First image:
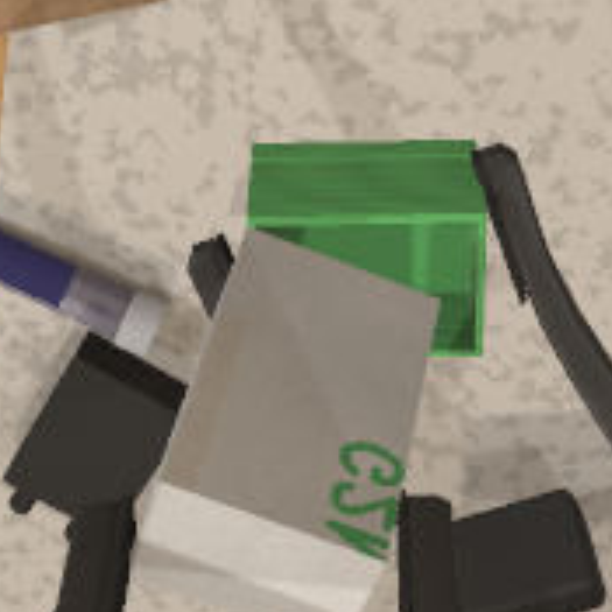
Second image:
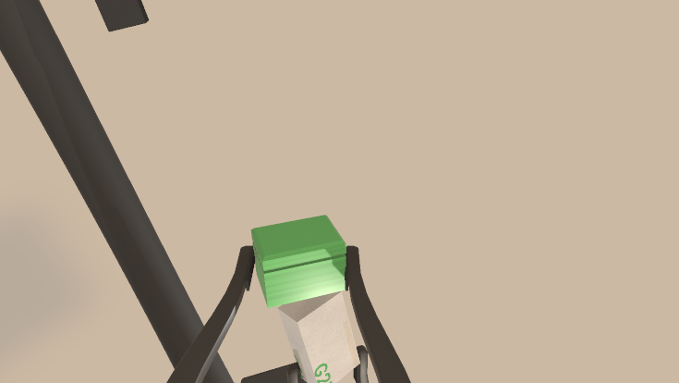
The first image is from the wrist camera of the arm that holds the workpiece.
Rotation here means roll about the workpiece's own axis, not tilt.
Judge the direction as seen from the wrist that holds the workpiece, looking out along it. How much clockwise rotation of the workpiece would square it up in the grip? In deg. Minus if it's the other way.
-20
